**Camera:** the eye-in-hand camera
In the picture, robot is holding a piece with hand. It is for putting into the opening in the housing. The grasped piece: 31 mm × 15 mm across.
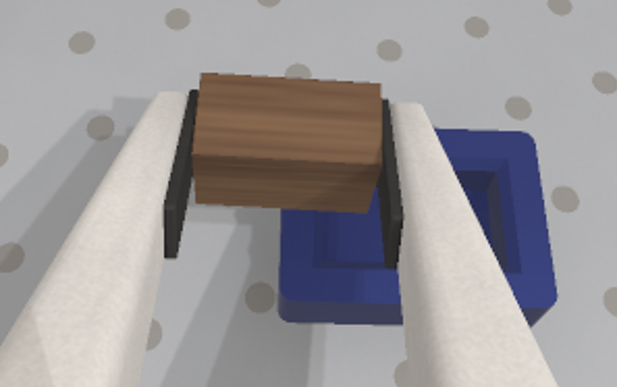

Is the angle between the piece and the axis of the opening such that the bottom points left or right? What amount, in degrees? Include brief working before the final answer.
Bottom at [283, 170]
20 mm back along its center line: [289, 121]
If it were straight, that would be at [287, 121]
The difference has a component of 1.8 px right
At about 5.94 px/mm, that's 1.8 / 5.94 = 0.3 mm
Its upper end leans asin(0.3 / 20) = 1° that way, so its bottom points left
Answer: 1° left

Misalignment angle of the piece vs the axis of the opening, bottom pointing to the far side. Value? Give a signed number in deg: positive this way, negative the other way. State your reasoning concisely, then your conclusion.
If it were straight, the piece would be seen about 24° from end-on
It's seen about 24° from end-on
Its upper end leans 24 - 24 = 0°
Answer: 0

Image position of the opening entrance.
[414, 210]

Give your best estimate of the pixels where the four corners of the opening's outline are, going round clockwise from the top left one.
[324, 161], [499, 167], [510, 262], [323, 257]

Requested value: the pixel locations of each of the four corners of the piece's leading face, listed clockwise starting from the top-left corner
[204, 128], [366, 137], [366, 213], [195, 204]

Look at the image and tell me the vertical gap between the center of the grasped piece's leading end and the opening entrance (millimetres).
9.8

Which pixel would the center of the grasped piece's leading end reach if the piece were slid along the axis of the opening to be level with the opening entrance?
[282, 190]
